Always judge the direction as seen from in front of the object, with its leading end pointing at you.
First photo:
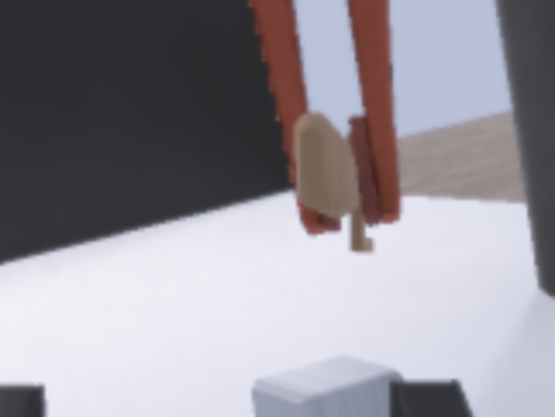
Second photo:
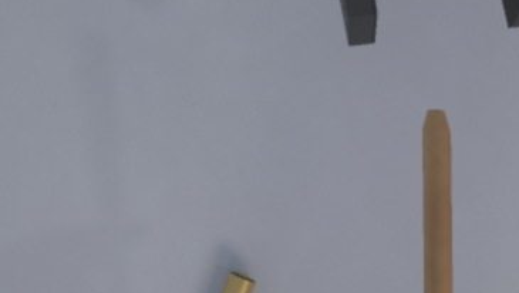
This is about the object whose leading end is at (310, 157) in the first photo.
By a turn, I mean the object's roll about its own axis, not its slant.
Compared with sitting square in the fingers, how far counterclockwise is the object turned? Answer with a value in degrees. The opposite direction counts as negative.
-7.7
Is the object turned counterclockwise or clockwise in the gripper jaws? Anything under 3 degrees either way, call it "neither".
clockwise
